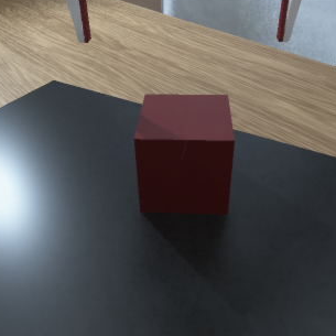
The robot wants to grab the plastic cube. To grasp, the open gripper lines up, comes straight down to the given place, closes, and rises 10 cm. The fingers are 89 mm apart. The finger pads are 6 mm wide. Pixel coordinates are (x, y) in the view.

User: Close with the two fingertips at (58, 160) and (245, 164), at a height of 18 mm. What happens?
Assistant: It's held firmly, and lifts cleanly.
